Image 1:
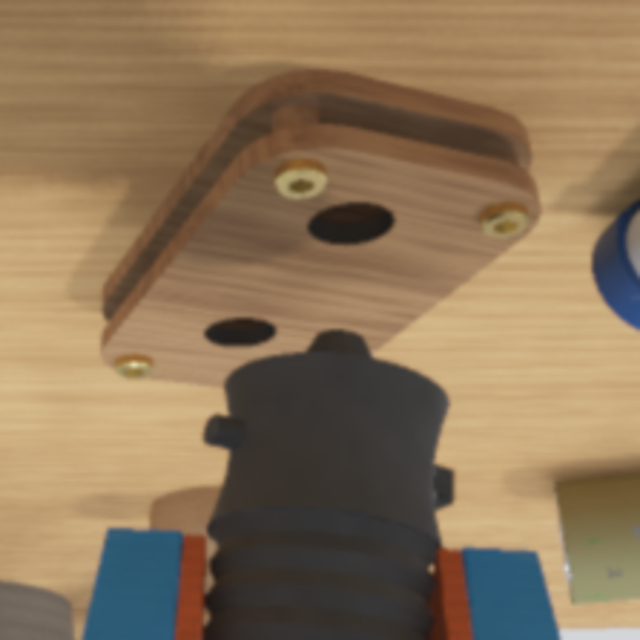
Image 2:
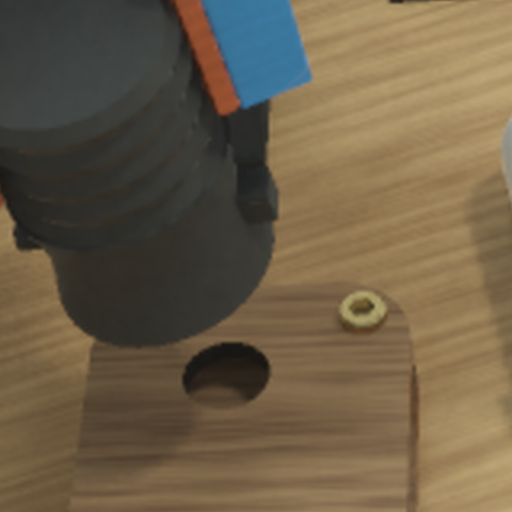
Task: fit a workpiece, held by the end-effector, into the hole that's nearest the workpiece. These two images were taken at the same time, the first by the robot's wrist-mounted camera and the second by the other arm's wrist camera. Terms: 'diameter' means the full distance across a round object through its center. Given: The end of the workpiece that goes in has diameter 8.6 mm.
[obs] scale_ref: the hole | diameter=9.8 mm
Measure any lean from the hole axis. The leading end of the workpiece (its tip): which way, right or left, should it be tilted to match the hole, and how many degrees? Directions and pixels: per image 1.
Left, 9°
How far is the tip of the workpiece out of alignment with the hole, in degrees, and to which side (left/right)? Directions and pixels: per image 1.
9 degrees, right
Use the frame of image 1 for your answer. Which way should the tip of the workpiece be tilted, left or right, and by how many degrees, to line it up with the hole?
Left, 9 degrees
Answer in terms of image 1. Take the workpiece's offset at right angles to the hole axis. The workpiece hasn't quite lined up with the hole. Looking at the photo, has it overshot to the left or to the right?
It has overshot to the left.
